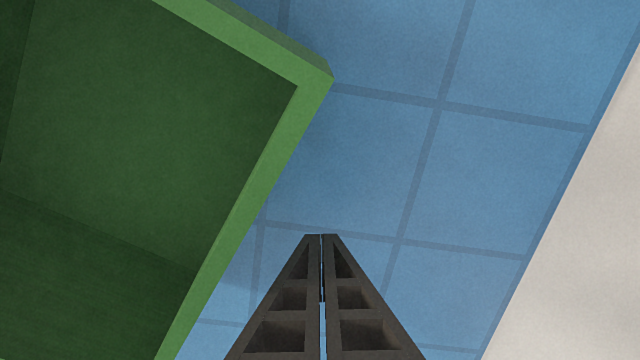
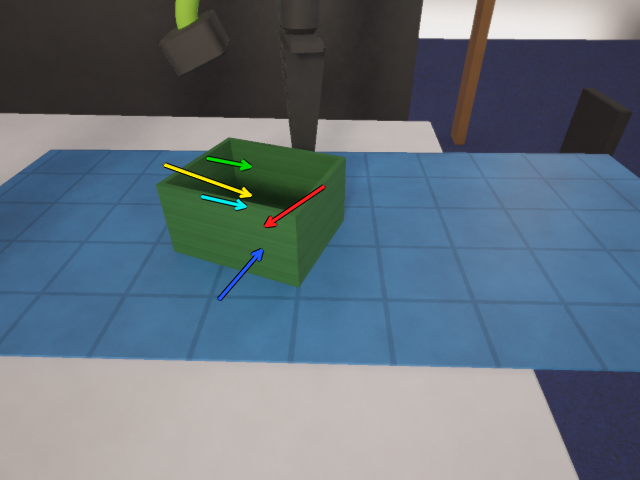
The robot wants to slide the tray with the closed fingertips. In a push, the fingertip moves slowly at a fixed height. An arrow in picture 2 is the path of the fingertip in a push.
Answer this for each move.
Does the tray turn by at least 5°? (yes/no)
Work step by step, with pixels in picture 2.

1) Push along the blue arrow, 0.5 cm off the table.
Center of mass: (260, 210)
Path: (219, 298) to (261, 250)
Looking along the push, its line passes 1.2 cm right of the center of mass.
Pushing on the right turns it counterclockwise.
Answer: yes
